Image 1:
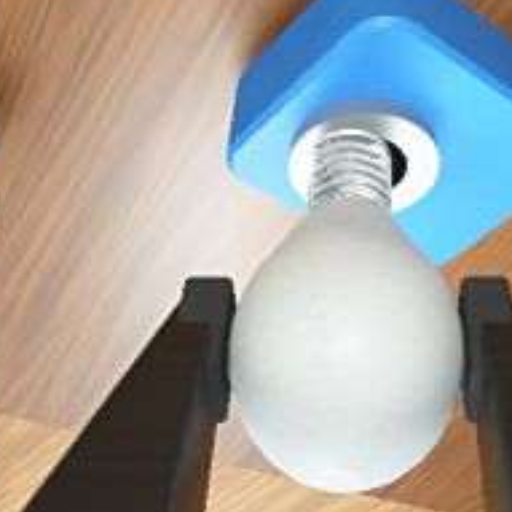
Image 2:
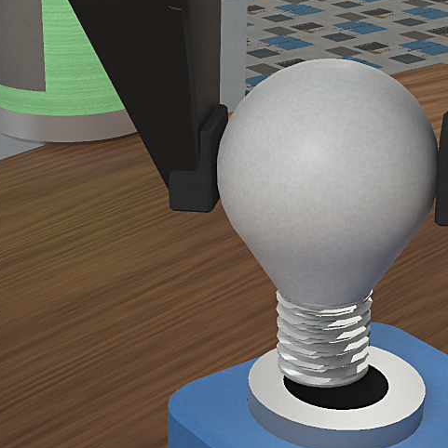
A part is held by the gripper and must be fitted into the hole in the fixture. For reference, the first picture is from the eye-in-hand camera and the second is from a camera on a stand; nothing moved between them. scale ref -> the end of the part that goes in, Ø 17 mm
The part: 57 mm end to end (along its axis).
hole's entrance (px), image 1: (364, 167)
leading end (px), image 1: (350, 155)
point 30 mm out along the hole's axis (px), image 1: (371, 305)
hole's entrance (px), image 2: (335, 381)
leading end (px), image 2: (322, 366)
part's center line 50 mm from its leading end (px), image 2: (327, 104)
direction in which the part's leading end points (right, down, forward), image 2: [0.07, 0.90, 0.42]
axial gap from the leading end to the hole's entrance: 0.0 cm
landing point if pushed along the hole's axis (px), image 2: (322, 368)
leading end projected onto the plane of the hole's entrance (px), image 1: (350, 154)
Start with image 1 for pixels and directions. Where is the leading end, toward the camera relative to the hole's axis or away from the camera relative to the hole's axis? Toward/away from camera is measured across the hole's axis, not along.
toward
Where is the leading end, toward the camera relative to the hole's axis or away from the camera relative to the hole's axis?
toward
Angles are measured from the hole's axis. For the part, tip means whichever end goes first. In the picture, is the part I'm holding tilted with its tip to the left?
No
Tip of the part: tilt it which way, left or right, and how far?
2° to the left
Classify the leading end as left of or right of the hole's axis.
left
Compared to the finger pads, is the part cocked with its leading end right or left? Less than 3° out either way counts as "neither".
neither
